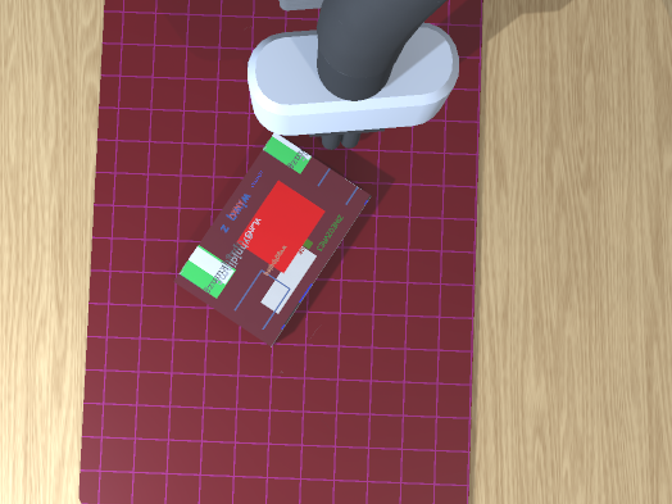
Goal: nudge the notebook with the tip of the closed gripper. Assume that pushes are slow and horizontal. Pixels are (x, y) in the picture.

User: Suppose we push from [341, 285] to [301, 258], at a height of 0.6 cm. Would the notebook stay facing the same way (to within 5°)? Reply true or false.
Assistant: true
